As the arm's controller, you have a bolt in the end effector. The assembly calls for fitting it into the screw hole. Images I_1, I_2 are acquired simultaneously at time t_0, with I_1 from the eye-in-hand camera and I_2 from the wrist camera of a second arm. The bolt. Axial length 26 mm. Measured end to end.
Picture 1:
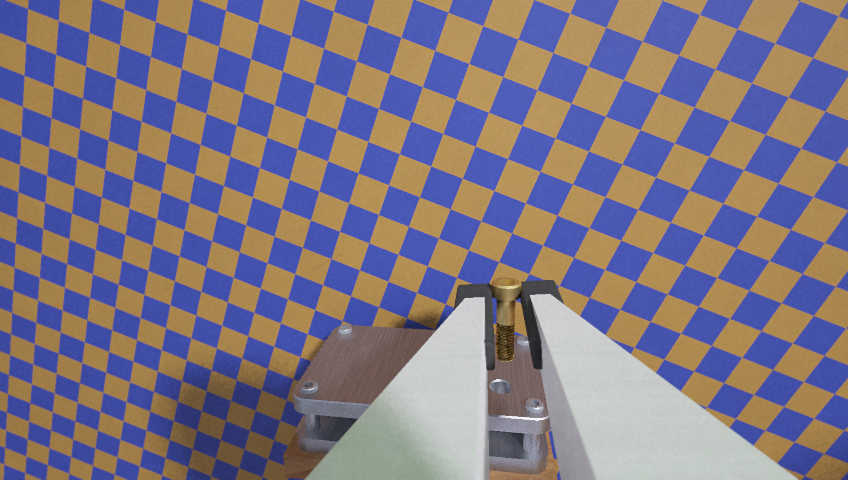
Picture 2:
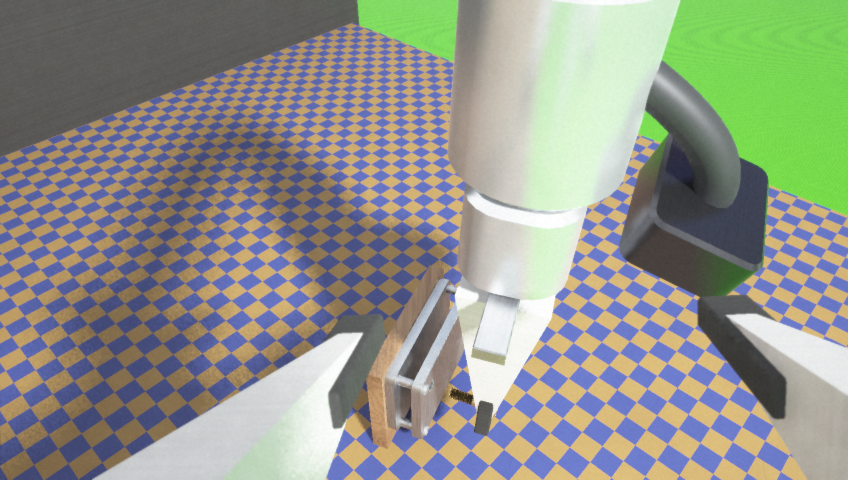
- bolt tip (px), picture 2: (450,392)
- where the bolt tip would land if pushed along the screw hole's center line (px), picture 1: (503,387)
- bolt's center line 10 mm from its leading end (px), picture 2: (468,398)
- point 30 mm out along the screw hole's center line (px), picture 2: (484,403)
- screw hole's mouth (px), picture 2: (431,385)
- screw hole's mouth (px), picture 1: (500,386)
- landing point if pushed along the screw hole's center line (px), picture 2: (431,385)
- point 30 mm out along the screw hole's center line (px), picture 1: (505,304)
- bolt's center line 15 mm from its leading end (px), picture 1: (505,315)
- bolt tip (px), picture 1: (504,357)
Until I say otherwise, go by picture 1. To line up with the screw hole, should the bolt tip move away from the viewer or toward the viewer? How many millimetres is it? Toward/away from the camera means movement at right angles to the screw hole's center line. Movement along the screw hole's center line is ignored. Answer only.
away, 0.2 mm
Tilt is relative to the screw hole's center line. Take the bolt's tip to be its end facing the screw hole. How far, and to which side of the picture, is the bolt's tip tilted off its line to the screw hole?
2° to the right
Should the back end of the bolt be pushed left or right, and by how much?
Right, 2°
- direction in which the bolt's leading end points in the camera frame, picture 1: [0.03, 0.97, 0.25]
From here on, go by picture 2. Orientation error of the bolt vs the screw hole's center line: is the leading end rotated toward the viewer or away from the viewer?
toward
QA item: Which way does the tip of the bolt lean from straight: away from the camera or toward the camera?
The tip leans 3° toward the camera.
